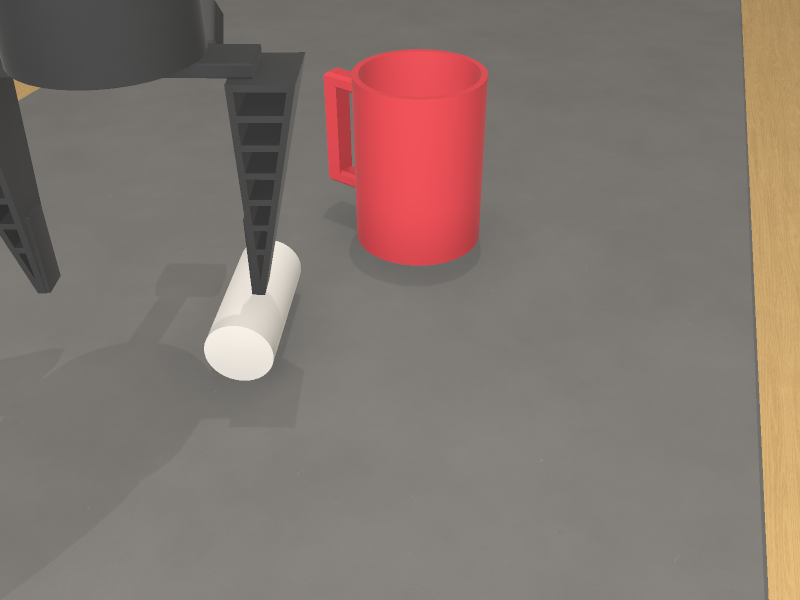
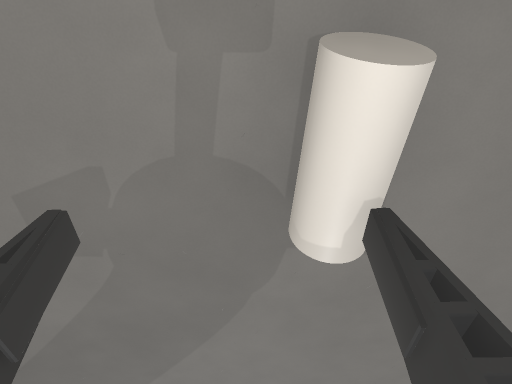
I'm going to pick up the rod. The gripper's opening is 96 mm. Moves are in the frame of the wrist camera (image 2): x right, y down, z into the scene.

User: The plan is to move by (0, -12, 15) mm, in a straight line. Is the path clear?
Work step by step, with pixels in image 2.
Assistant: Path of the gripper's tip: (221, 225) to (224, 189)
Height above the table: 38 mm to 18 mm
After 6 mm, a finger hits the rod at (366, 198).
Answer: No

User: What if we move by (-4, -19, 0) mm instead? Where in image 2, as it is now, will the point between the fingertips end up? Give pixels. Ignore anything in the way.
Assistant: (208, 167)

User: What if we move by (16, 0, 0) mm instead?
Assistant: (269, 225)

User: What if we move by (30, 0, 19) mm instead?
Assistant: (302, 220)

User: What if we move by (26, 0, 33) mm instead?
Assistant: (290, 218)
